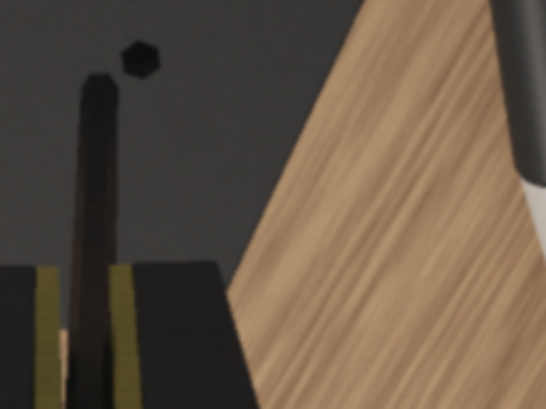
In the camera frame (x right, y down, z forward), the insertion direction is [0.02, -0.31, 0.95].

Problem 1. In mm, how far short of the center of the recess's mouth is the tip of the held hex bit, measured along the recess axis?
7 mm
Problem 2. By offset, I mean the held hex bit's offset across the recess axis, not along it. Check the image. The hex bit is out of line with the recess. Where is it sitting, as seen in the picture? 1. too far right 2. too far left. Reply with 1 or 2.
2
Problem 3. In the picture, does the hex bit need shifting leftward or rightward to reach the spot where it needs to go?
It needs shifting rightward.
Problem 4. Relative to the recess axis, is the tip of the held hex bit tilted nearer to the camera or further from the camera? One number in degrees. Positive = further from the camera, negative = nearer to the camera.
-1
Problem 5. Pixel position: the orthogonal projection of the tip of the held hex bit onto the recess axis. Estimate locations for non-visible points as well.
[142, 84]
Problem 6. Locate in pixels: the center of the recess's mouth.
[140, 60]
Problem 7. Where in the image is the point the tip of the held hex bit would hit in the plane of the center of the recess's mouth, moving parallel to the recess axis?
[98, 62]
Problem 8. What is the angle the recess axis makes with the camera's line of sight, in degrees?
21°
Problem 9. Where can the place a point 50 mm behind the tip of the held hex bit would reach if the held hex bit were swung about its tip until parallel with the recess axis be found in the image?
[107, 307]
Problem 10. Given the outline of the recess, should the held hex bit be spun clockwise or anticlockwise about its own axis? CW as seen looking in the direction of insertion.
Clockwise
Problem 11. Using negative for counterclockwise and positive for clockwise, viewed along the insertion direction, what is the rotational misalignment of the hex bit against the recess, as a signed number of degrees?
-23°
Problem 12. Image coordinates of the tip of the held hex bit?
[99, 86]
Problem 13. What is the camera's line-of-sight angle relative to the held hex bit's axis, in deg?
23°
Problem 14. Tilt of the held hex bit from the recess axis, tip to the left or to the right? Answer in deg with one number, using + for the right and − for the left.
+2
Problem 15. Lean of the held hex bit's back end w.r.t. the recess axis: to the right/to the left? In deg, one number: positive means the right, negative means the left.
-2
